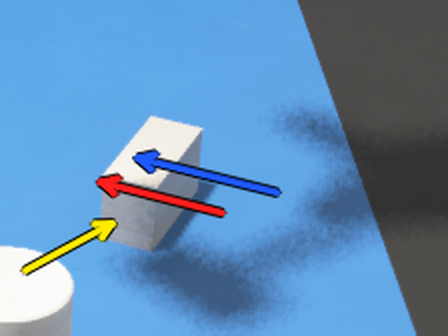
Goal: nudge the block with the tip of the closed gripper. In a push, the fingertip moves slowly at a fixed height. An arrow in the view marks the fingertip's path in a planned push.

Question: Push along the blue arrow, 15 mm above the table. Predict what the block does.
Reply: It slides, and turns counterclockwise by about 55° (seen from above).
